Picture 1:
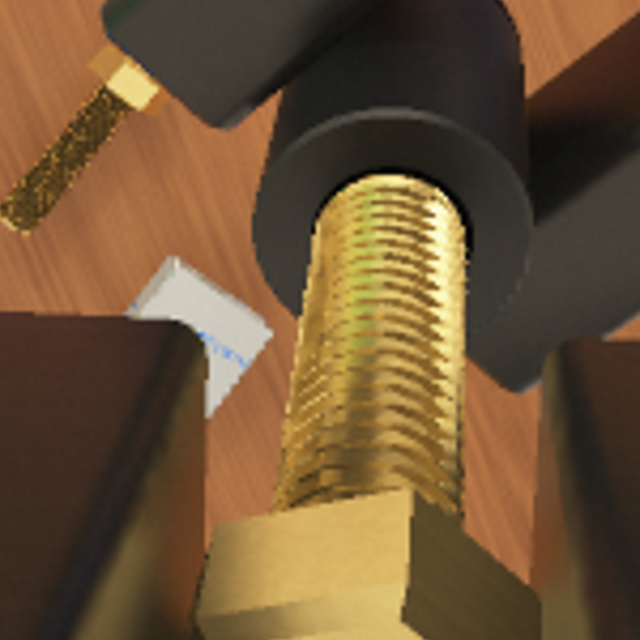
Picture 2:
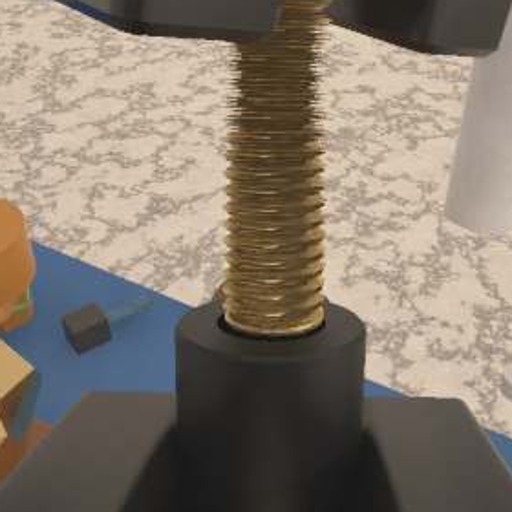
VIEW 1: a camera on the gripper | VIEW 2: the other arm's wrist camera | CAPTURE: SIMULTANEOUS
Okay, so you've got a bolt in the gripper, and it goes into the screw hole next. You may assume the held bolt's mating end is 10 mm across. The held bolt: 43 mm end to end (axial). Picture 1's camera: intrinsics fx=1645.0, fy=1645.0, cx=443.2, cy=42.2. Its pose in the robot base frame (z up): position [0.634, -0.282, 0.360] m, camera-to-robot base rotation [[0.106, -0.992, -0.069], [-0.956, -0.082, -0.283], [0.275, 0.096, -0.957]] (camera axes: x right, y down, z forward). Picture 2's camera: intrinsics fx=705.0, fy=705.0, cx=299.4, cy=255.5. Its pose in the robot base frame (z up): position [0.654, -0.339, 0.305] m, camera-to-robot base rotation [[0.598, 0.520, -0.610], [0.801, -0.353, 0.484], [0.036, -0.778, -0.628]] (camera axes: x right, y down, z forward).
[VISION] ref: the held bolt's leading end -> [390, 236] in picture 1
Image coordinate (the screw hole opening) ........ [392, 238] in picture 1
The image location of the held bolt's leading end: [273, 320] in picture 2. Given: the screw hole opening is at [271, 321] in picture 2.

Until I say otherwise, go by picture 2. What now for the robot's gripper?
It's lined up and straight, so push it straight in.
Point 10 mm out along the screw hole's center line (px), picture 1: [385, 323]
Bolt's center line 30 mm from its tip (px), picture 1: [365, 551]
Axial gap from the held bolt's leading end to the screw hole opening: 0.0002 m
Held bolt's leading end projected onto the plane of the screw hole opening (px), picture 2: [273, 321]
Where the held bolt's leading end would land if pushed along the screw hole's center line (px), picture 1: [390, 235]
